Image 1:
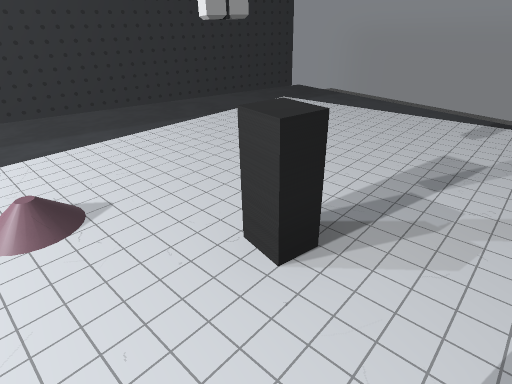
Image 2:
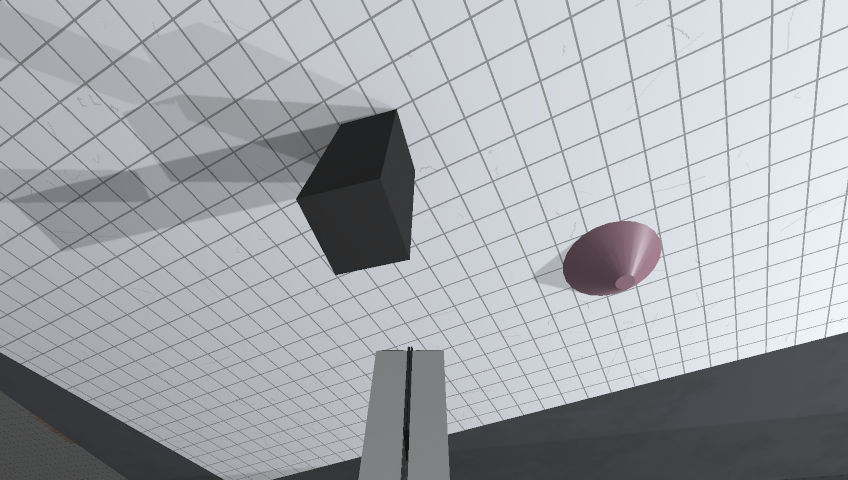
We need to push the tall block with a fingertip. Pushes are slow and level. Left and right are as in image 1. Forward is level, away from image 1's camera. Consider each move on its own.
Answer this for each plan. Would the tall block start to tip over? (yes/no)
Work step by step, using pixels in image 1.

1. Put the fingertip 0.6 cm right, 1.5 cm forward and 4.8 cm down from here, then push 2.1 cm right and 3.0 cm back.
Center of mass: (280, 181)
Path: (241, 112) to (281, 126)
The push is 7.2 cm up, and the edge of the base is 1.7 cm past the center of mass.
Tipping takes table friction over about 0.2, and most tables have more.
Answer: yes

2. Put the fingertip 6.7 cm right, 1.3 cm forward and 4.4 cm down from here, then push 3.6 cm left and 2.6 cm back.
Center of mass: (280, 181)
Path: (346, 104) to (287, 116)
The push is 7.6 cm up, and the edge of the base is 1.5 cm past the center of mass.
Tipping takes table friction over about 0.2, and most tables have more.
Answer: yes
